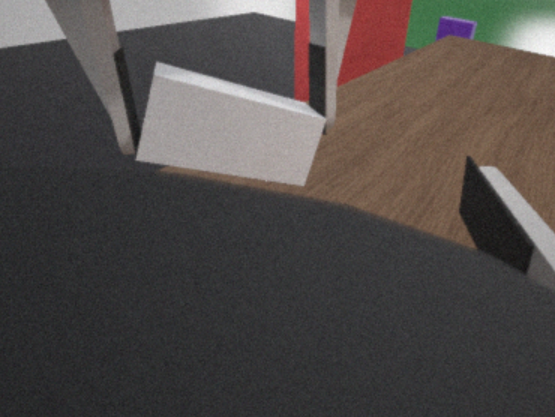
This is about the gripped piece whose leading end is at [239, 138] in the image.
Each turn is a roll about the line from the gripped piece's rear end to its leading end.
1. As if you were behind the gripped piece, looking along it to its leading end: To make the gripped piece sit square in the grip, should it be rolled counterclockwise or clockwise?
Clockwise
